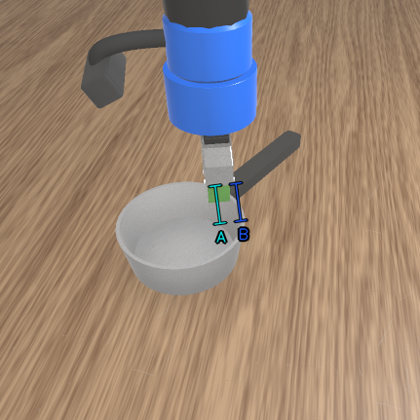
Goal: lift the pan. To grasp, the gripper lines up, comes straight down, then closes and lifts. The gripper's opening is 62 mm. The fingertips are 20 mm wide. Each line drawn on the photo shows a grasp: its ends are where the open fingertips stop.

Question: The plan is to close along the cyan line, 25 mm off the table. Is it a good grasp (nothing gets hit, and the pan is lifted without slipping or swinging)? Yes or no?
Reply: No
